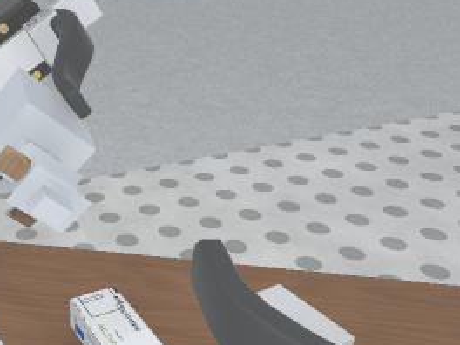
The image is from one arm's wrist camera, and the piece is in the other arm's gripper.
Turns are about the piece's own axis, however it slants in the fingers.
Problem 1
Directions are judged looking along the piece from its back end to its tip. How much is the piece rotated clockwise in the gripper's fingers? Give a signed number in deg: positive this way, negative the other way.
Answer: 18
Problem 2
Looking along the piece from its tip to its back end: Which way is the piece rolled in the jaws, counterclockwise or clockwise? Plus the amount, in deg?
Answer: Counterclockwise, 18 deg
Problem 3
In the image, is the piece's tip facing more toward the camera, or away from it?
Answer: Toward
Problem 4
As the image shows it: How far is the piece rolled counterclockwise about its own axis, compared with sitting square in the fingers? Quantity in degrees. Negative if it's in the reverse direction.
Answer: 18
